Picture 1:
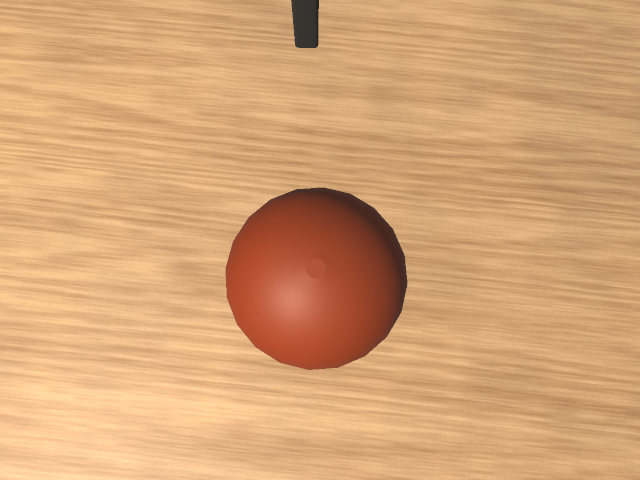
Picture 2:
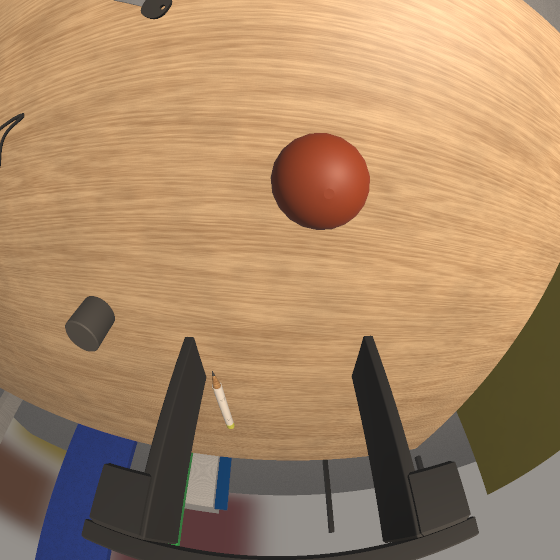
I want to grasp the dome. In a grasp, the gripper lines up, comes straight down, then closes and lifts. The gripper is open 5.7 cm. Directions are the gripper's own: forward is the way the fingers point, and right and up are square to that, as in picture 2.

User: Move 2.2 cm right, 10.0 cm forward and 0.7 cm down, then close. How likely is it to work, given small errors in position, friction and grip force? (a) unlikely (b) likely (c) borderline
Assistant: a

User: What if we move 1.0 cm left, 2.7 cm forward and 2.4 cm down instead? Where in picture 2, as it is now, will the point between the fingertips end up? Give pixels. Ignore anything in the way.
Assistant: (258, 347)

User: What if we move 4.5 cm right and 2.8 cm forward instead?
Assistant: (377, 308)

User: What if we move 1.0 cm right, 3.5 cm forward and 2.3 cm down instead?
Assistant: (298, 335)

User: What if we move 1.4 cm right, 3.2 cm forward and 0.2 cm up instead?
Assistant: (309, 300)

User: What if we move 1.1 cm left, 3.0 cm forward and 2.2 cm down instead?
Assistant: (256, 341)

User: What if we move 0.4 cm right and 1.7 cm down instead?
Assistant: (289, 386)

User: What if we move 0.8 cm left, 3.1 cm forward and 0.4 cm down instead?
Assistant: (261, 313)

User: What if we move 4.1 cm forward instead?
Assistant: (278, 292)
